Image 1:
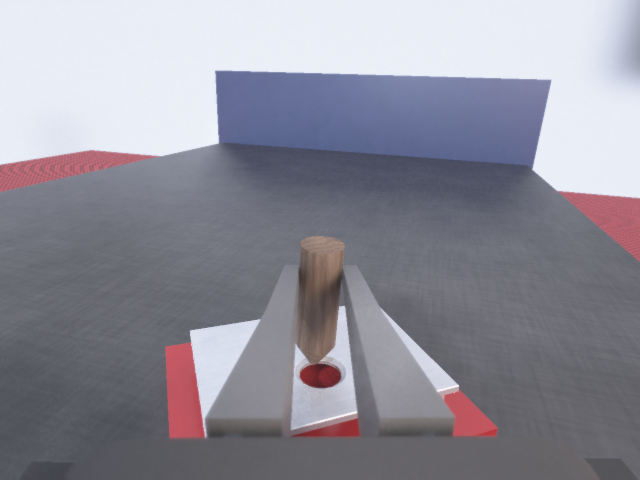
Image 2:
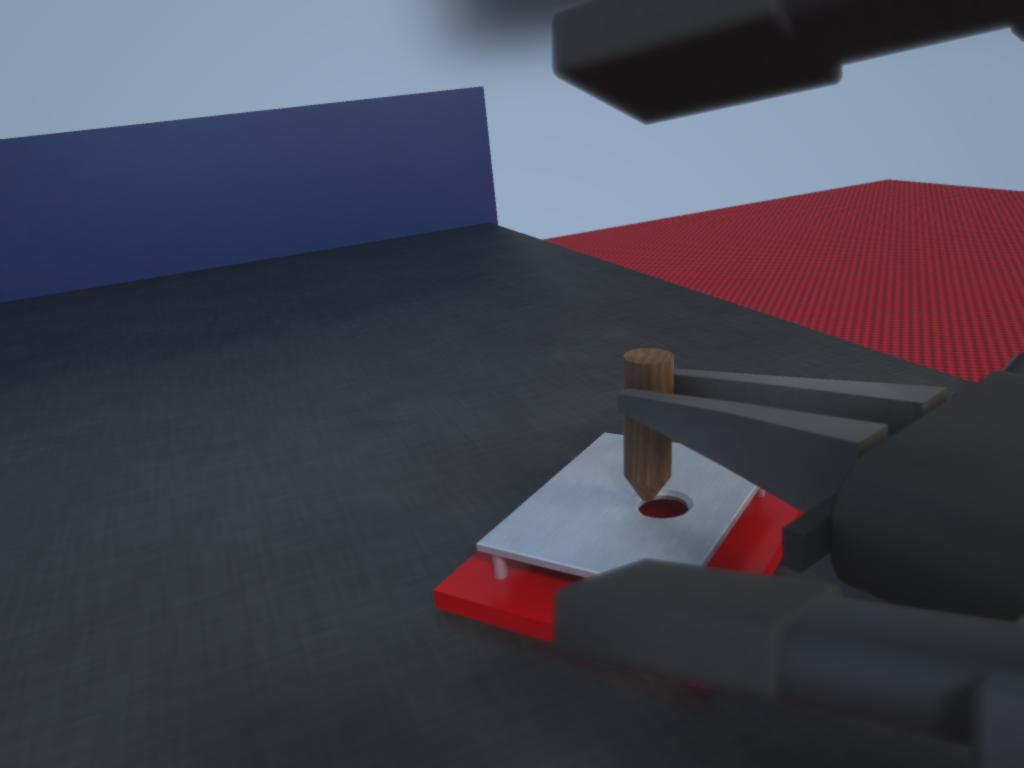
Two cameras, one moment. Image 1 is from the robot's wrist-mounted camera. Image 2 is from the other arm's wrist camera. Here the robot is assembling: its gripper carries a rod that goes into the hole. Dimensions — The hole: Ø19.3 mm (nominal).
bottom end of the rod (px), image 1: (314, 361)
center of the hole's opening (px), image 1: (320, 371)
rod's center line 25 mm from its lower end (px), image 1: (317, 314)
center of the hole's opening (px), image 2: (662, 503)
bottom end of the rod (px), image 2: (647, 498)
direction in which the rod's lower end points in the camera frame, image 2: [0.05, 0.93, 0.36]
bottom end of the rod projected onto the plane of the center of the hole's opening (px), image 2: (647, 501)
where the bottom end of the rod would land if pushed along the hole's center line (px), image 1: (313, 363)
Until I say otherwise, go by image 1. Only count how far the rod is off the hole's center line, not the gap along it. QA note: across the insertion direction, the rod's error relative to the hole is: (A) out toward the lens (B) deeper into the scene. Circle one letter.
B
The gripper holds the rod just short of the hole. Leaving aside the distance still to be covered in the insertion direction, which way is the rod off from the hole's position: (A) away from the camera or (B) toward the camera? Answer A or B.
A
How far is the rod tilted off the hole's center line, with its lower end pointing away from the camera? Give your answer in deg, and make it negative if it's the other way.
+2
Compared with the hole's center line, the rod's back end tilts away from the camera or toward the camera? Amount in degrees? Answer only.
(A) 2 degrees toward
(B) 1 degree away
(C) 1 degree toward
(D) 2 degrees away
A
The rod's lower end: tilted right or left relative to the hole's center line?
left
